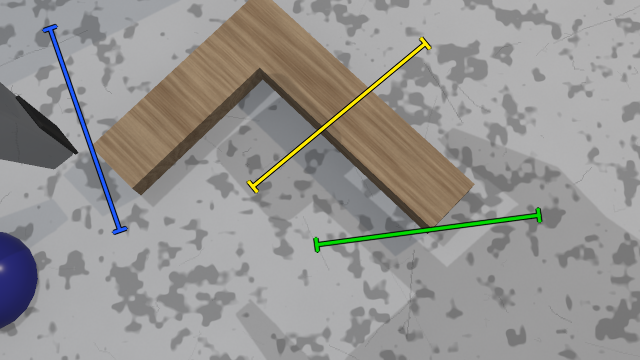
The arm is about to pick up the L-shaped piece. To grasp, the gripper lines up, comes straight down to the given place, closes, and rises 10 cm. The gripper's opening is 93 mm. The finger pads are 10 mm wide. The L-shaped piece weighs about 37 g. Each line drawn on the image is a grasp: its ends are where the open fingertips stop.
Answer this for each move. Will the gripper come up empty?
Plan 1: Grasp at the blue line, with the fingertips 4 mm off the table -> Yes.
